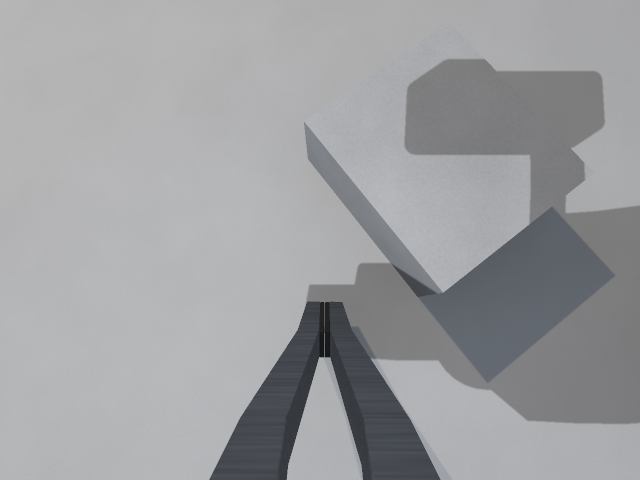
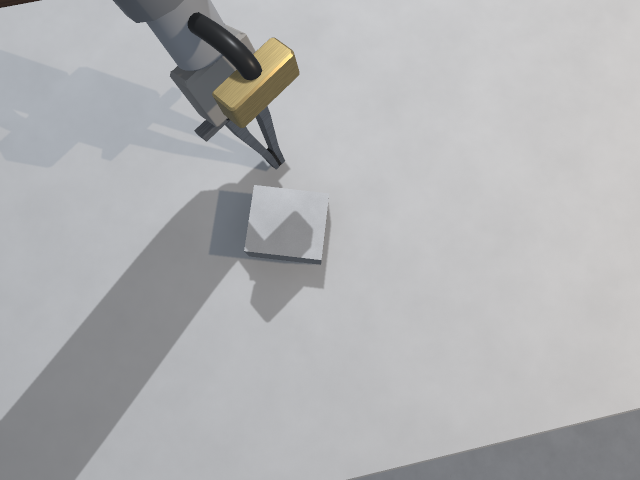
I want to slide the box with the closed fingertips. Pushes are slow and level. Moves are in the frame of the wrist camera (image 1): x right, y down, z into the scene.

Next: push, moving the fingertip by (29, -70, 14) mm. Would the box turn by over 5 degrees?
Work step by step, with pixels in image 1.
The push goes from (324, 314) to (398, 128).
In image 1, it goes mostly up.
The center of mass is at (432, 165). Projected to the push's height, it's at (426, 173).
The push's line passes left of the center of mass.
Pushing up, left of the center of mass, turns it clockwise.
Answer: Yes
